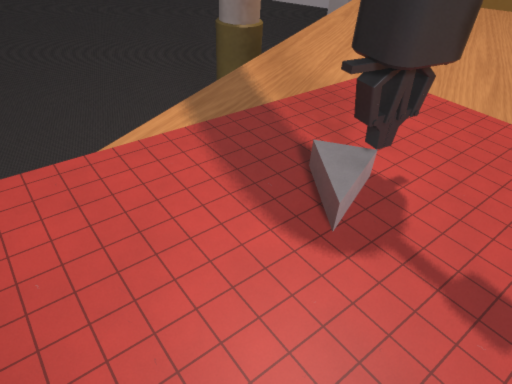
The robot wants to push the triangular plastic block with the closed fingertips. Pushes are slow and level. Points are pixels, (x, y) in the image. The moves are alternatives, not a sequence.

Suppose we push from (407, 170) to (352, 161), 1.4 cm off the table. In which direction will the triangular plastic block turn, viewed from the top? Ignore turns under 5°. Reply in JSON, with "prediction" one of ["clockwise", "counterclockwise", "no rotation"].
{"prediction": "counterclockwise"}

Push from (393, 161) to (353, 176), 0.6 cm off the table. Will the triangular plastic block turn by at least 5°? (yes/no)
no
